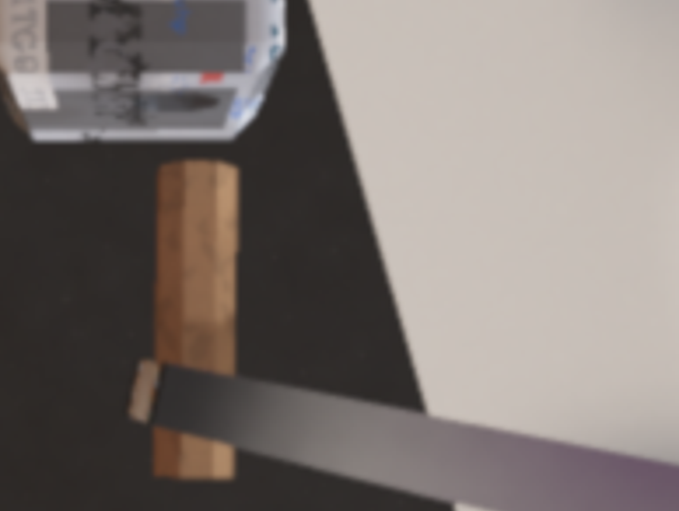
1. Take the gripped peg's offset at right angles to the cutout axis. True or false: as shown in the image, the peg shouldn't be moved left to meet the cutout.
False
